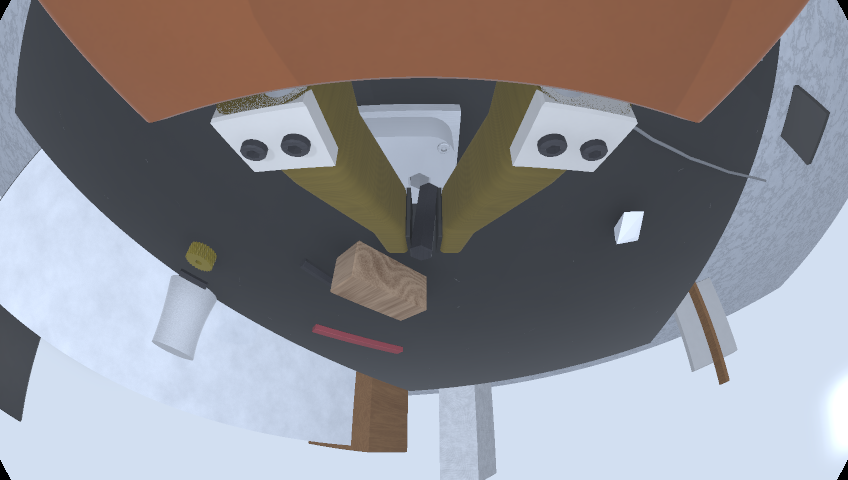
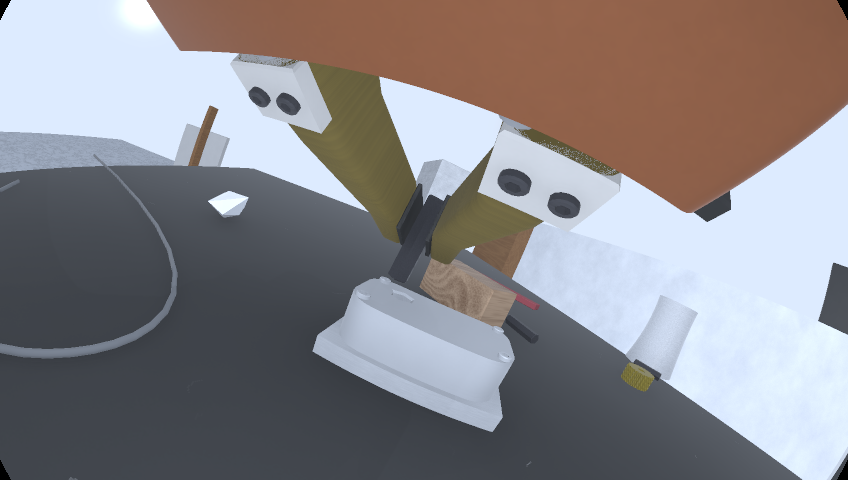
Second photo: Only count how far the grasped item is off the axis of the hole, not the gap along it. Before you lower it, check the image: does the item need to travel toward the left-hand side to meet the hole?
No
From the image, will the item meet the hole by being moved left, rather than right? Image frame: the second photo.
No
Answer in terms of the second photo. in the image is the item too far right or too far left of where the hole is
too far left
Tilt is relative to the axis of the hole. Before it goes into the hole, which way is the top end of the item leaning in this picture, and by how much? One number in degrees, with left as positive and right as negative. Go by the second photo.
-5°
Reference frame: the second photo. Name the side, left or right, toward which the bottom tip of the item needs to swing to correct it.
right
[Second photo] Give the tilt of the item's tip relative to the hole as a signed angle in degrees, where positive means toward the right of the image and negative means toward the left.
-5°
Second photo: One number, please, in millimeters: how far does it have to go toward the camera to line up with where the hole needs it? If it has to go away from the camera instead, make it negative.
-1.0 mm
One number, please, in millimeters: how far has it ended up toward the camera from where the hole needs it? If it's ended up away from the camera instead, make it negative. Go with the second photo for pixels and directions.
+1.0 mm
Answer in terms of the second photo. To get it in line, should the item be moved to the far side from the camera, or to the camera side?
To the far side from the camera, 1.0 mm.
